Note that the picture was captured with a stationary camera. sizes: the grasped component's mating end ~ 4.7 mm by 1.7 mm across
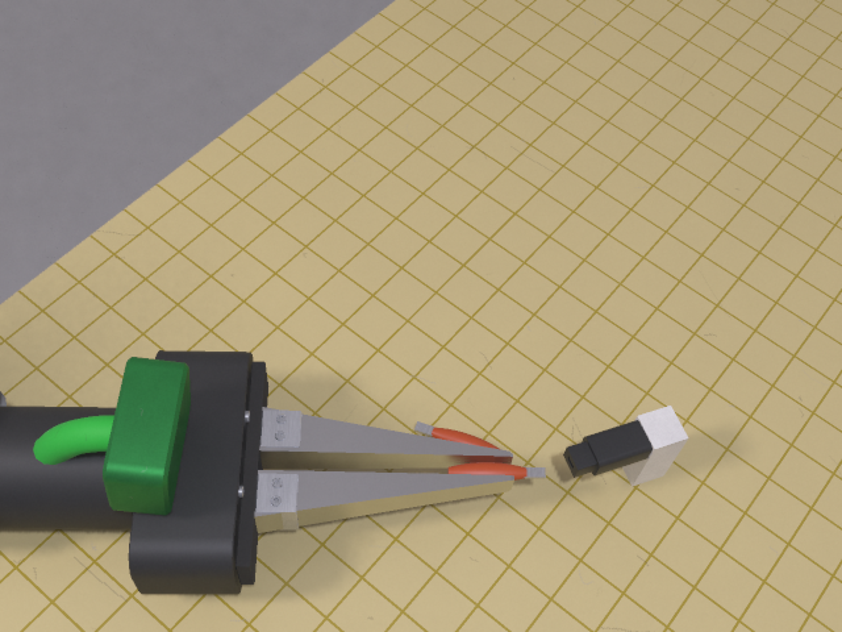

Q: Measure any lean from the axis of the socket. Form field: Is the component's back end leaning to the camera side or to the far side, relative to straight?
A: The back end leans 7° to the far side.

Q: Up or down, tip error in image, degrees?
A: Down 18°

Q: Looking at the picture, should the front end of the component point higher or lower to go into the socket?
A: higher

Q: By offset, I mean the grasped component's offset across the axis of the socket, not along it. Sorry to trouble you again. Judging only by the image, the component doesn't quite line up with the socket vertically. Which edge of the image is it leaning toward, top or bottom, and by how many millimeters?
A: Bottom, 1.0 mm

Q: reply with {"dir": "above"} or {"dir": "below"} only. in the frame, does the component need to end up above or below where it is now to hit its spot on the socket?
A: {"dir": "above"}

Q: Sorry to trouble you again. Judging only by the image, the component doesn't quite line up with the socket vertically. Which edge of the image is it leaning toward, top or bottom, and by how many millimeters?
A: Bottom, 1.0 mm
